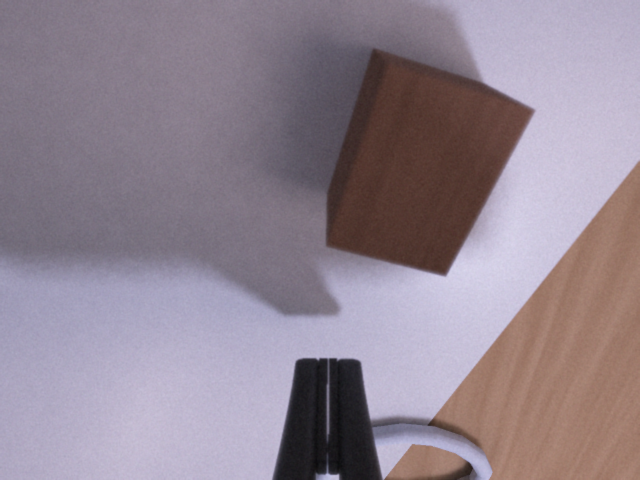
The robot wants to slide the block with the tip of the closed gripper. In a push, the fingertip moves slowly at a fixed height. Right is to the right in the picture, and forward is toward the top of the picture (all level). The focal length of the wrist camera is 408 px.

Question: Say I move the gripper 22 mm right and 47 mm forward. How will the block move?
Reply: It slides, and turns counterclockwise by about 20° (seen from above).
